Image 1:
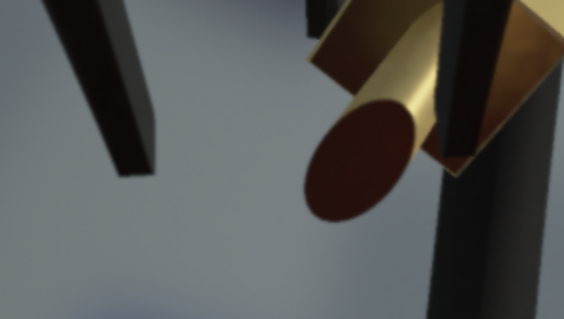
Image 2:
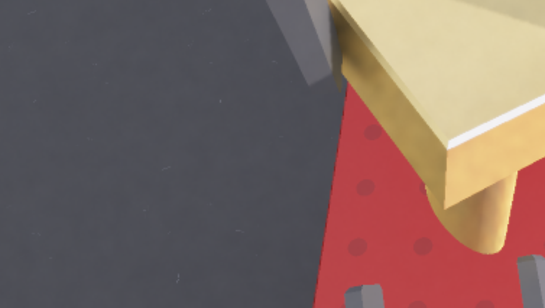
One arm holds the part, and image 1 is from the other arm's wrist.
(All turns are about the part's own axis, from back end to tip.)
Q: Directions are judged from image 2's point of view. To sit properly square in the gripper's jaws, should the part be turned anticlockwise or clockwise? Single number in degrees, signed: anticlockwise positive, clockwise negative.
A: -31
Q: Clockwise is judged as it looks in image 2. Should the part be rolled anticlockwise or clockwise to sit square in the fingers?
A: clockwise
